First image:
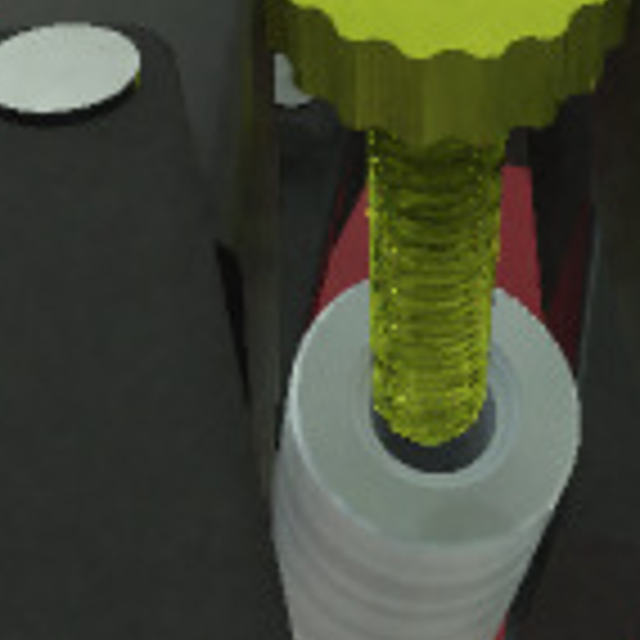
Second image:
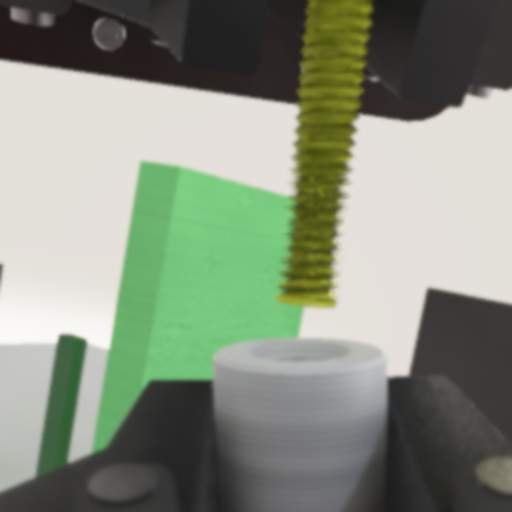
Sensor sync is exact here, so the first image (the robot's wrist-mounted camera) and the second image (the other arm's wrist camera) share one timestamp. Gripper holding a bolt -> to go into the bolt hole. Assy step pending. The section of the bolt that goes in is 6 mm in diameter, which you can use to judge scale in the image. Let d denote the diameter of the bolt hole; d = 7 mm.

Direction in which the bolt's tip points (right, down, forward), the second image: [-0.10, 0.99, 0.12]
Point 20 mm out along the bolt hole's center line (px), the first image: [495, 209]
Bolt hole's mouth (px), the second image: [299, 351]
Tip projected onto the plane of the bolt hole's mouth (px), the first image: [417, 424]
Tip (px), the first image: [428, 390]
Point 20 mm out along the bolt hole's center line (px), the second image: [298, 126]
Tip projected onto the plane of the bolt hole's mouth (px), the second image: [306, 348]

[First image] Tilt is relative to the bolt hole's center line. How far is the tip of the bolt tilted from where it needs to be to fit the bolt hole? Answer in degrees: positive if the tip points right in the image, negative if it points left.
+7°

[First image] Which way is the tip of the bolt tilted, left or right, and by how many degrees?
Right, 7 degrees
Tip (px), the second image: [306, 304]
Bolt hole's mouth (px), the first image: [436, 399]

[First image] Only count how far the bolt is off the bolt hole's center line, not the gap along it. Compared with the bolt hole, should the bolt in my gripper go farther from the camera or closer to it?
It should go farther from the camera.

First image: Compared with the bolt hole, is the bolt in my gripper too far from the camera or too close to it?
It's too close to the camera.
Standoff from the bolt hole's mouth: 0.004 m

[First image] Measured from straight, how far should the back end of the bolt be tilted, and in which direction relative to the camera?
2°, away from the camera

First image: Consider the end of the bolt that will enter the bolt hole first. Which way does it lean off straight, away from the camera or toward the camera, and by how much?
Away from the camera, 2°
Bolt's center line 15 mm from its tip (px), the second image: [324, 139]

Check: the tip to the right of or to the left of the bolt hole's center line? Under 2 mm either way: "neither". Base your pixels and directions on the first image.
neither
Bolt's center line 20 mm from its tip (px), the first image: [434, 189]
